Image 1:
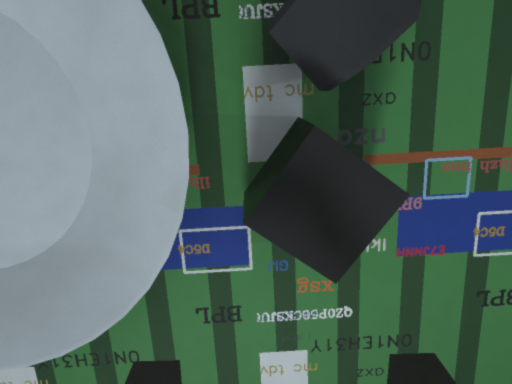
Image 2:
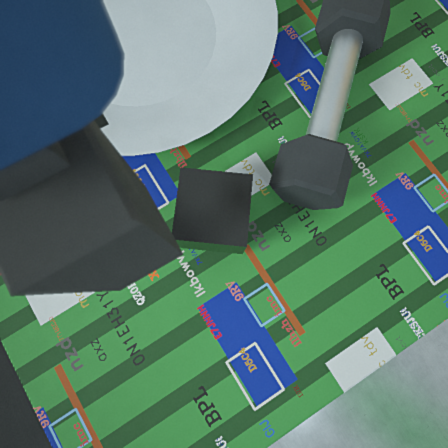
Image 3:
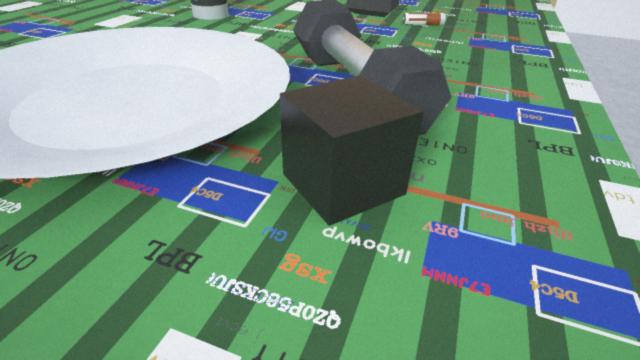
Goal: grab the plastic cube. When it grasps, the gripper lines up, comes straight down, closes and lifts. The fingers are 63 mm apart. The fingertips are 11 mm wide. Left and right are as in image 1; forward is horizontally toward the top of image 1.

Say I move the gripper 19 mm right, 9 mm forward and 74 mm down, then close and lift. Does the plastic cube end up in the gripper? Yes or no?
No
